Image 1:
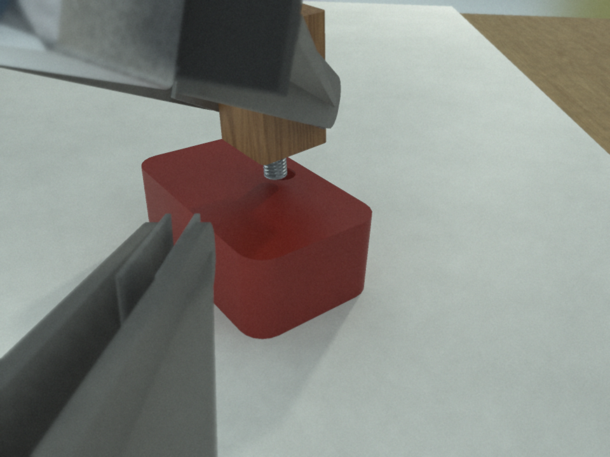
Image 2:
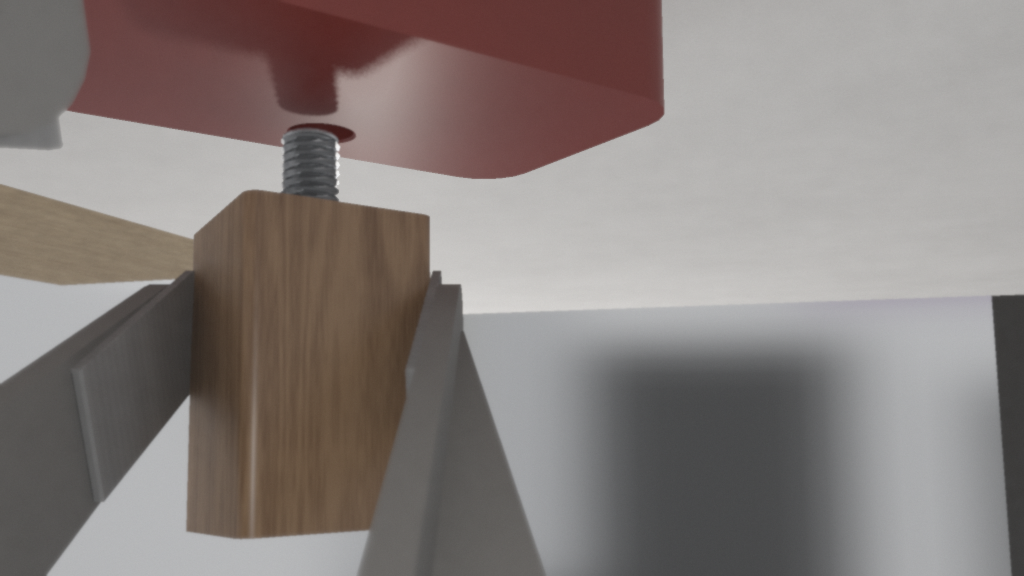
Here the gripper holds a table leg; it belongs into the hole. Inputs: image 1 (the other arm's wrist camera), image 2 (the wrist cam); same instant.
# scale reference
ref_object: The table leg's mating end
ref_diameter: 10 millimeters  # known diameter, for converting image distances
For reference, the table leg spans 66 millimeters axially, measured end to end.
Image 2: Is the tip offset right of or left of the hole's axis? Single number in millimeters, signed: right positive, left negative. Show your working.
Tip at [310, 137], hole at [321, 133]
Gap along the axis ≈ 3.2 mm
Pushed straight in, it lands at [311, 119]
Its miss has a component of 11.3 px left
Scale that way ≈ 5.73 px/mm
Offset = 11.3 / 5.73 = 2.0 mm
So: -2.0
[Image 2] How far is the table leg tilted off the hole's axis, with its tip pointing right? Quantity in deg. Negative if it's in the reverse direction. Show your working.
Tip at [310, 137]
50 mm back along its center line: [307, 427]
If it were straight, that would be at [301, 427]
The difference has a component of 5.6 px right
At about 6.22 px/mm, that's 5.6 / 6.22 = 0.9 mm
Its back end leans asin(0.9 / 50) = 1° that way, so its tip points left
So: -1
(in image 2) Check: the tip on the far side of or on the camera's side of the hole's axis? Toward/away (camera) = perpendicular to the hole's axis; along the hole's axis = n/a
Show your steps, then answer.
Image 2: tip at [310, 137], hole at [321, 133]
Image 1: tip at [275, 174], hole at [281, 173]
Let g be the gap along the axis, d the offset away from image 2's camera, and s the offset to the right in image 2
s ≈ -2.0 mm
In image 2 it looks 0.8 mm out along the axis: 0.95 g + 0.3 d = 0.8
In image 1 it looks -2.4 mm across the axis (right is positive): 0.54 d - 0.84 s = -2.4
Solving: g = 3.2 mm, d = -7.6 mm
So: camera's side
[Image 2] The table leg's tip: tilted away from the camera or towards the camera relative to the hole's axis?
away
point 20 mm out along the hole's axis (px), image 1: [281, 130]
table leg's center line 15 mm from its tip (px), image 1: [273, 142]
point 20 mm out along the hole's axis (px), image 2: [318, 241]
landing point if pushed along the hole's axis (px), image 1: [275, 181]
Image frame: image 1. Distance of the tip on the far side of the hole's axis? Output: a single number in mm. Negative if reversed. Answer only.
-7.4
